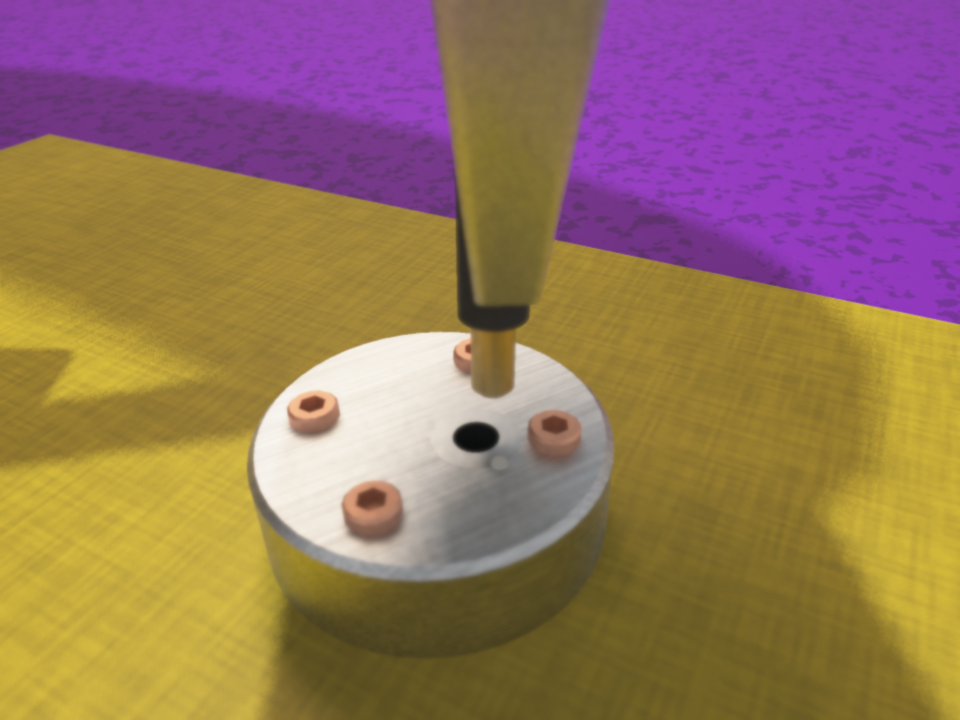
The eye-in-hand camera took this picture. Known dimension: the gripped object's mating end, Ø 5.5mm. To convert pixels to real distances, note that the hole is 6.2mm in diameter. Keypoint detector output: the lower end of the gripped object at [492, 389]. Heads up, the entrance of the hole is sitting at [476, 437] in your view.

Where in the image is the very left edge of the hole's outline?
[452, 437]

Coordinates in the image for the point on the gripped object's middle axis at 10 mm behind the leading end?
[493, 321]

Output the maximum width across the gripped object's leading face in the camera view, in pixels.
30

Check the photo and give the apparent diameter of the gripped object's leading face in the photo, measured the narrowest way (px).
17

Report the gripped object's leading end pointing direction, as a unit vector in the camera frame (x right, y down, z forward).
[0.00, 0.85, 0.52]

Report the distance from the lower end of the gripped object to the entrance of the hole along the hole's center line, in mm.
6.3

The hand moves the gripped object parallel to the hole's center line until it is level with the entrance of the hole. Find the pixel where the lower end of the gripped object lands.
[493, 427]

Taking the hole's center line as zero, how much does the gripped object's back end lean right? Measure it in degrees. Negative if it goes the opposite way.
+1.1

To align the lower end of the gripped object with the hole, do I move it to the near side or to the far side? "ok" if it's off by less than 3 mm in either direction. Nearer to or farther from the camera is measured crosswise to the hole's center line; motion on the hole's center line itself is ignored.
ok

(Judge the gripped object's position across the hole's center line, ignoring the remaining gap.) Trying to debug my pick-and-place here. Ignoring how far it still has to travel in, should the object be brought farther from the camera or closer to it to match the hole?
Closer
